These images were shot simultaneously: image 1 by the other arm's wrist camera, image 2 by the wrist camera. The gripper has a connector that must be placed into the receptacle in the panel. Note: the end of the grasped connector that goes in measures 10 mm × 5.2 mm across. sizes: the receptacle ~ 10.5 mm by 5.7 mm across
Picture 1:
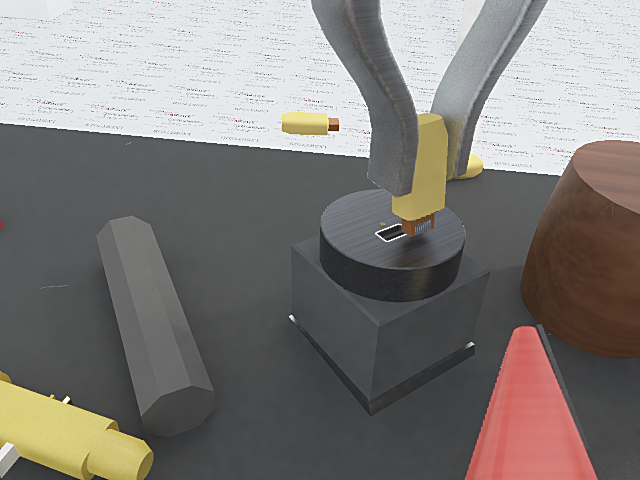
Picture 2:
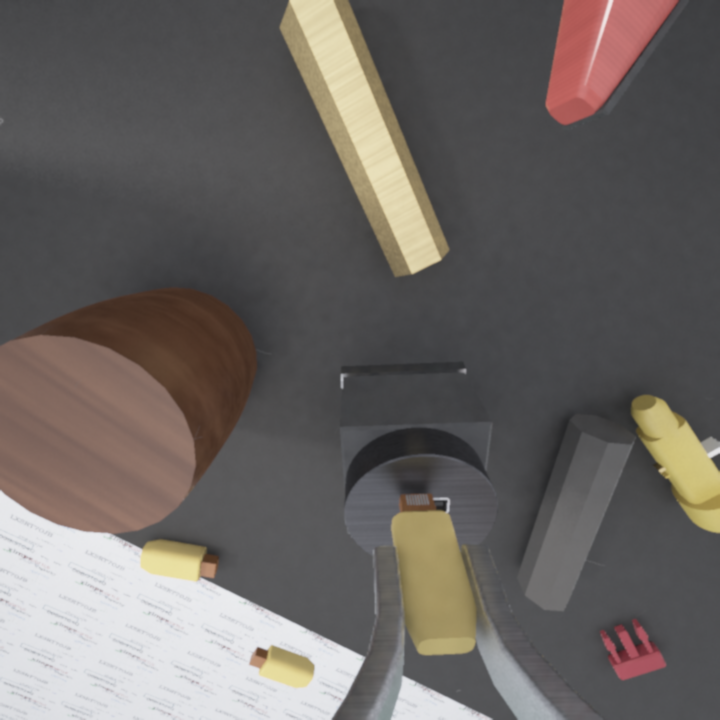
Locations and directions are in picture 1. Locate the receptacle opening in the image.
[393, 232]
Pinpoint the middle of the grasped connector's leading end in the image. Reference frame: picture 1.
[417, 230]
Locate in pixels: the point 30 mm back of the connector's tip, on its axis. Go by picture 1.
[419, 145]
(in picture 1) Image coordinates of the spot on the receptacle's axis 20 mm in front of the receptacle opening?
[399, 180]
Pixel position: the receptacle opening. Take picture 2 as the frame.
[431, 506]
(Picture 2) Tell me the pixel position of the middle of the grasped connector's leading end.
[415, 499]
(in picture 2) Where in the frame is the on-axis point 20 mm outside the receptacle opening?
[444, 564]
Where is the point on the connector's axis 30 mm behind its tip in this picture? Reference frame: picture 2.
[437, 605]
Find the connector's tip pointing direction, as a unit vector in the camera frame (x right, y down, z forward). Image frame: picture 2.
[-0.03, -0.51, 0.86]
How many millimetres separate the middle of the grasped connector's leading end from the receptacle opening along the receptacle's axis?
2.3 mm
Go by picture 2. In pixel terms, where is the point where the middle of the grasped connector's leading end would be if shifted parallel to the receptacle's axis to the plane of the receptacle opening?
[414, 493]
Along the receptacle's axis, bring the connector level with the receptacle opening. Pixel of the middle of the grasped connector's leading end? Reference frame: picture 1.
[416, 235]
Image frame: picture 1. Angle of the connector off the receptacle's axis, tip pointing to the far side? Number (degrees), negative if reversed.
-3
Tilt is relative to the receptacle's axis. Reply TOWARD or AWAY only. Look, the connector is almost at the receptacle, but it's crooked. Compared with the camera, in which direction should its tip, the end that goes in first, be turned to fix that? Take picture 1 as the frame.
AWAY
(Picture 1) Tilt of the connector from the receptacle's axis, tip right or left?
Right
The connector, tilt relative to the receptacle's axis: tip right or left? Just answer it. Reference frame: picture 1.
Right
